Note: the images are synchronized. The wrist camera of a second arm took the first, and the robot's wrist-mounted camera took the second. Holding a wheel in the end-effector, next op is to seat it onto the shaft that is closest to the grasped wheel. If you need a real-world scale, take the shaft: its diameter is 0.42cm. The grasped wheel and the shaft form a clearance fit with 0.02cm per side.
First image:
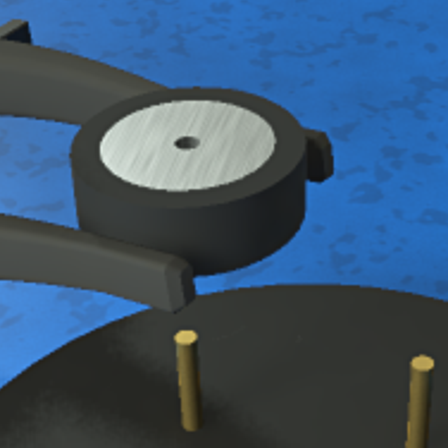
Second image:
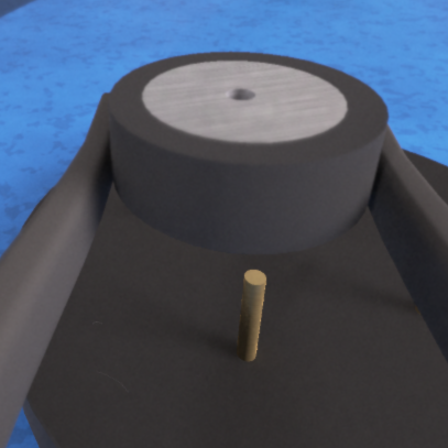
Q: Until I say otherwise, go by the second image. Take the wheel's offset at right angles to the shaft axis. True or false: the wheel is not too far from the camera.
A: True
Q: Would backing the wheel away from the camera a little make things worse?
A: No
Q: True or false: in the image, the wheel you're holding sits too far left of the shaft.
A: True
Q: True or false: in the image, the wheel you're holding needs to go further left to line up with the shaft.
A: False
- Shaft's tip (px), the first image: (186, 337)
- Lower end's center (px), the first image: (191, 212)
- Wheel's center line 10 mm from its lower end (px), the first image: (188, 166)
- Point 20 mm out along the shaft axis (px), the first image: (179, 252)
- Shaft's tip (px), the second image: (255, 277)
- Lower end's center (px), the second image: (234, 173)
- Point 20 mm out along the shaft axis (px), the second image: (265, 195)
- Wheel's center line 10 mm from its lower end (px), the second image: (238, 122)
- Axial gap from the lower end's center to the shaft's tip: 25 mm
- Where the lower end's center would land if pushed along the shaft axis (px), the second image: (225, 278)
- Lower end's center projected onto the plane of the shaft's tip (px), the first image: (198, 319)
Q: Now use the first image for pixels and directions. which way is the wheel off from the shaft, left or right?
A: right
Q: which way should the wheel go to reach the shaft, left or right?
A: left
